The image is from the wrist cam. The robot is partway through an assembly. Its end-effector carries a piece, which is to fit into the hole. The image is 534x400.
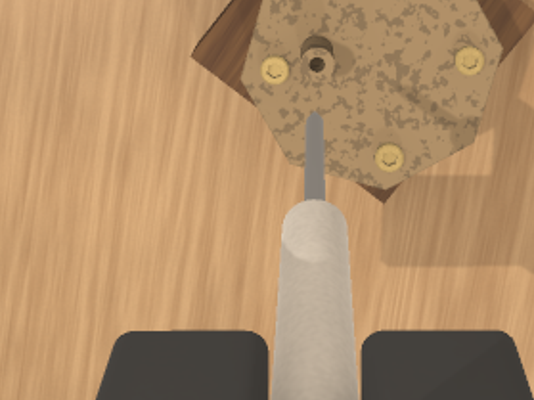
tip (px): (314, 112)
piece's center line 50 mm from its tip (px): (314, 275)
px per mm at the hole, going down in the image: 4.8
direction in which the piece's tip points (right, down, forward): [-0.01, -0.22, 0.98]
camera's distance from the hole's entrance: 19.7 cm
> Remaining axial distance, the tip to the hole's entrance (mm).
Can't tell exactly from nearly end-on: roughly 26 to 47 mm. A look from the side would help.
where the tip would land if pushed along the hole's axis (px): (314, 63)
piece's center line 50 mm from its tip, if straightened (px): (315, 237)
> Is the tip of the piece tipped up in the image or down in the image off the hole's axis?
up
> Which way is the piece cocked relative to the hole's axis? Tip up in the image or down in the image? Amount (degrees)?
up, 5°
